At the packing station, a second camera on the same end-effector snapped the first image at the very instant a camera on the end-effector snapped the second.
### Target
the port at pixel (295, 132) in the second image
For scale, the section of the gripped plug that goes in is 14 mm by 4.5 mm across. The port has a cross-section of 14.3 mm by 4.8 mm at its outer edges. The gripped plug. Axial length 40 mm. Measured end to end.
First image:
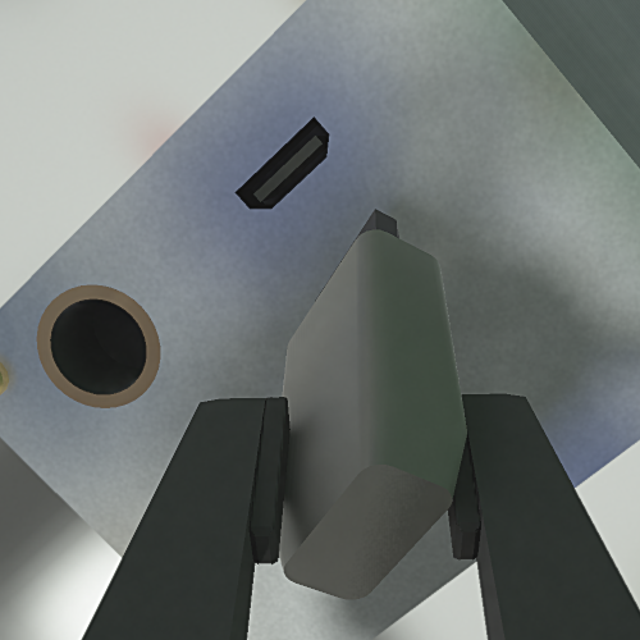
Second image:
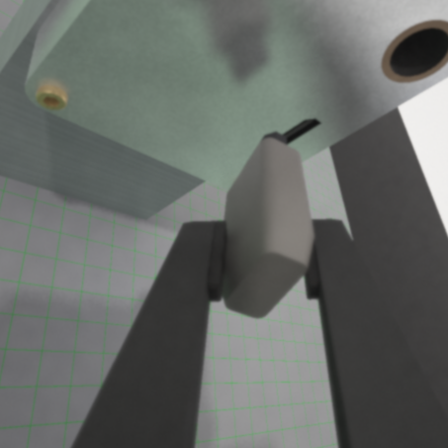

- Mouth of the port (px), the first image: (286, 169)
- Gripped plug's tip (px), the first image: (360, 264)
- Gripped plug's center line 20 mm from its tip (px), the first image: (362, 373)
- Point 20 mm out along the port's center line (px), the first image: (249, 176)
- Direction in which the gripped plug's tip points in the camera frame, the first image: [-0.03, -0.60, 0.80]
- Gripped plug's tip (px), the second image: (262, 154)
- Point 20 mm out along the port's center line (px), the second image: (309, 194)
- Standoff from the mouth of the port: 14 mm
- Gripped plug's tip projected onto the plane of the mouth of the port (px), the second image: (255, 110)
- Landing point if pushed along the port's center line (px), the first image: (372, 248)
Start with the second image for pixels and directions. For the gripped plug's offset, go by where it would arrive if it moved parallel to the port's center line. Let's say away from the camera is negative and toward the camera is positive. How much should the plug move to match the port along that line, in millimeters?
-12 mm
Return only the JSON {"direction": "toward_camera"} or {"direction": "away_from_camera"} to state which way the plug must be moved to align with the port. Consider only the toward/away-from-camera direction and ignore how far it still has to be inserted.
{"direction": "away_from_camera"}
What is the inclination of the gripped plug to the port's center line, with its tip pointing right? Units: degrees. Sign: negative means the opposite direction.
+3
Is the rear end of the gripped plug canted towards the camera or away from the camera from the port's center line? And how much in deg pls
23 degrees towards
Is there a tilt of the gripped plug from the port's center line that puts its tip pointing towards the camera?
No
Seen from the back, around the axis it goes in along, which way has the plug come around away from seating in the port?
Counterclockwise
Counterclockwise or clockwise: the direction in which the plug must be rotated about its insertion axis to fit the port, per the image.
clockwise
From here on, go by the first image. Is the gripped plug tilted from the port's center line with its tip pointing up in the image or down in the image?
Up
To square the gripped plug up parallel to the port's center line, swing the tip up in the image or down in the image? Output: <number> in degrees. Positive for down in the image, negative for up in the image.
+23
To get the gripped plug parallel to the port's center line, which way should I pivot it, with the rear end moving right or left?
Left
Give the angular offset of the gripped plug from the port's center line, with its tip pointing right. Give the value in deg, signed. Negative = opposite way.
-6
